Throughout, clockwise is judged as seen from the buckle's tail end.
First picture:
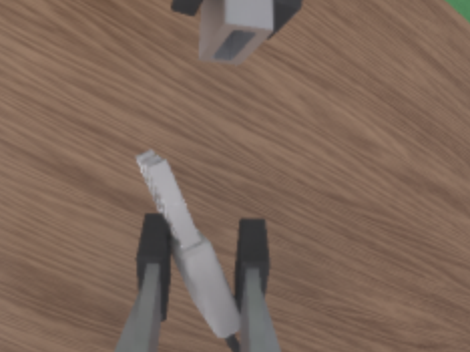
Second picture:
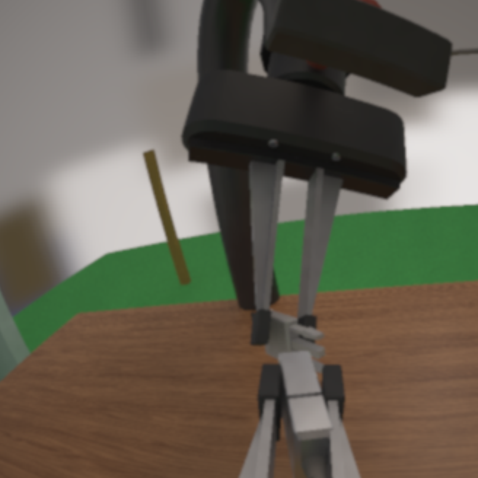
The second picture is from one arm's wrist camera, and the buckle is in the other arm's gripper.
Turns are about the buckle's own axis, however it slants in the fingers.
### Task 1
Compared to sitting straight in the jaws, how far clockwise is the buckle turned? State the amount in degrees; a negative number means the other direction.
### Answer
18.7
